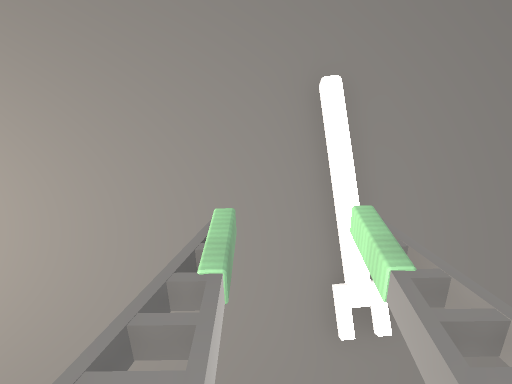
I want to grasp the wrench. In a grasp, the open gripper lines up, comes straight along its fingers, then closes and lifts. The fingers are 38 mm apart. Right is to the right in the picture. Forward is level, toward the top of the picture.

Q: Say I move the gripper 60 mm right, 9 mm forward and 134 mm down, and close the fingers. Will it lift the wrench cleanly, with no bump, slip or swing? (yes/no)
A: no

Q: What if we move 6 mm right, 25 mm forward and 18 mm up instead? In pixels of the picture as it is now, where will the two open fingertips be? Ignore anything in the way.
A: (251, 133) and (382, 130)

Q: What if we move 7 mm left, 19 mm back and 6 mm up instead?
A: (212, 284) and (336, 282)

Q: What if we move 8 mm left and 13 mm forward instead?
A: (213, 183) and (326, 181)

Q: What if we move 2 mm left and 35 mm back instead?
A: (227, 329) and (346, 328)

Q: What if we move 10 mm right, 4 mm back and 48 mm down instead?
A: (266, 234) and (348, 233)

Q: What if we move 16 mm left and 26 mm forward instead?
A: (191, 146) and (302, 144)

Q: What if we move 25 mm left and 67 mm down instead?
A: (198, 226) and (270, 225)

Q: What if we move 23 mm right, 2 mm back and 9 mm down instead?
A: (303, 229) and (410, 227)
